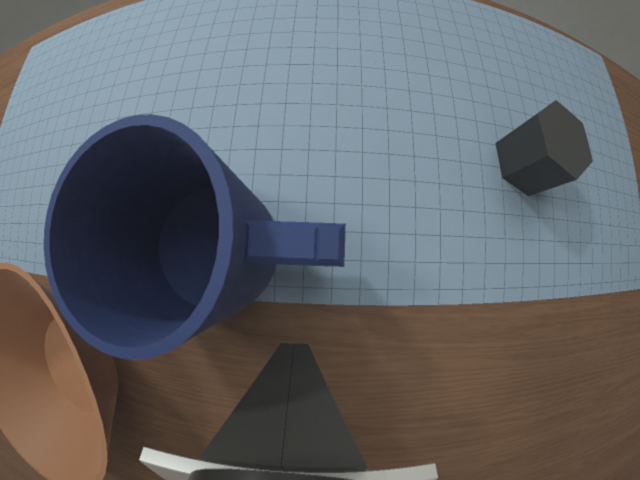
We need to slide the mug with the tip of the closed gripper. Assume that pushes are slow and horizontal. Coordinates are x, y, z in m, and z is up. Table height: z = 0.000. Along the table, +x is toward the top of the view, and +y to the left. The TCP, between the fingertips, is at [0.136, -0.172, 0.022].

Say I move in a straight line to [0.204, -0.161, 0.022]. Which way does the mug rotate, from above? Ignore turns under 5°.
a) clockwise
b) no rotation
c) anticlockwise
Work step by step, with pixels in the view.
The push goes from [295, 349] to [271, 193].
In the view, it goes mostly up.
The center of mass is at [198, 244]. Projected to the push's height, it's at [210, 246].
The push's line passes right of the center of mass.
Pushing up, right of the center of mass, turns it counterclockwise.
Answer: c

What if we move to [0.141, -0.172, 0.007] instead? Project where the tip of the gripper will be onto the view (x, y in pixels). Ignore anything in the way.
[297, 329]

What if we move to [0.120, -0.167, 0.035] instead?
[282, 393]

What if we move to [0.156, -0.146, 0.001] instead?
[248, 298]
